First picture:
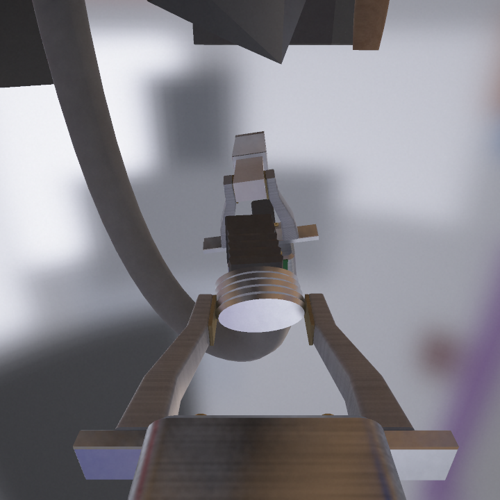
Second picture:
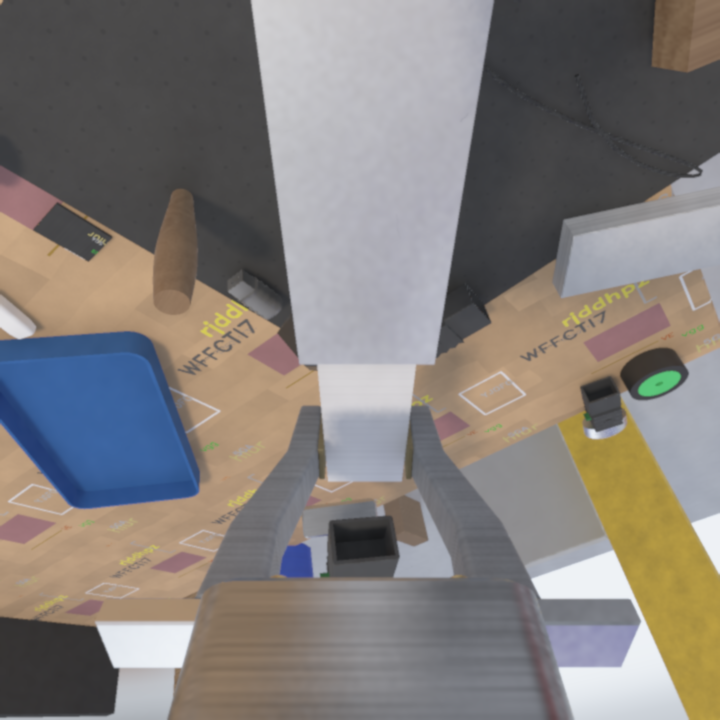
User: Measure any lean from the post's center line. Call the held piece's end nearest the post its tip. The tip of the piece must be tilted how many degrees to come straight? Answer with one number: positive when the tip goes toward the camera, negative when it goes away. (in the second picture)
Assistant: +3.0°
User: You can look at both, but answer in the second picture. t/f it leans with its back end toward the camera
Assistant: true
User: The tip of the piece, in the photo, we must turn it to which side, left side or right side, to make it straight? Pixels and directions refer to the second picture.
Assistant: left
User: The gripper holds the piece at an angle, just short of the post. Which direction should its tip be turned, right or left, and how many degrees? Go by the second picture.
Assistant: Left, 4.5 degrees
